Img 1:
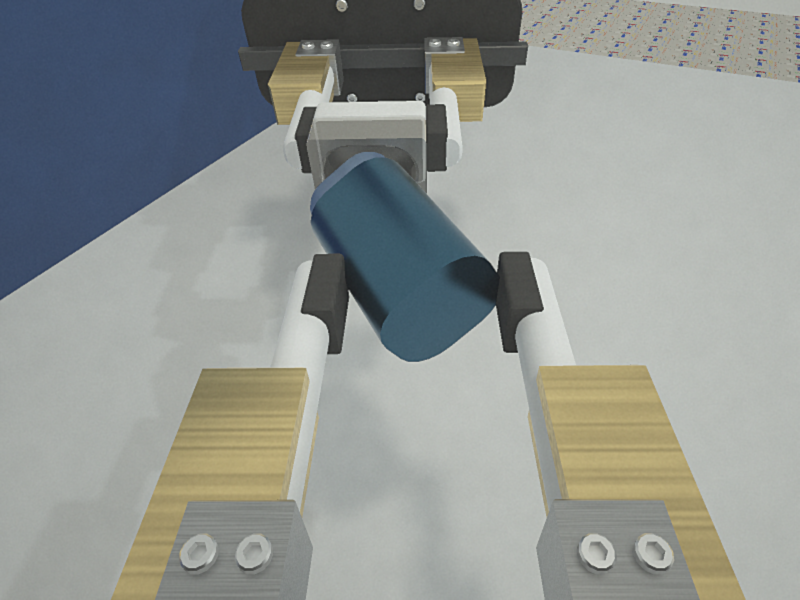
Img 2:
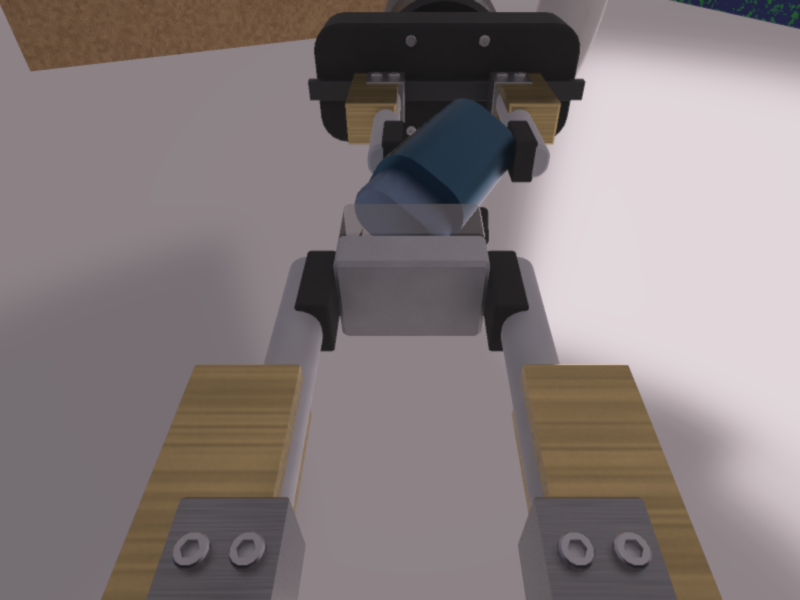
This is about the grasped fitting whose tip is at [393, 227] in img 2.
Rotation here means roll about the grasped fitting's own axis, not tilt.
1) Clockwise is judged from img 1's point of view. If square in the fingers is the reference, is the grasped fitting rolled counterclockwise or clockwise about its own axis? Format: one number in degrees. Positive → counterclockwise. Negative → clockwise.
+28

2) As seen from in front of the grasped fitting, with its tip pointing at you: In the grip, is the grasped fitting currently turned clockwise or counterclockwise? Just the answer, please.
clockwise
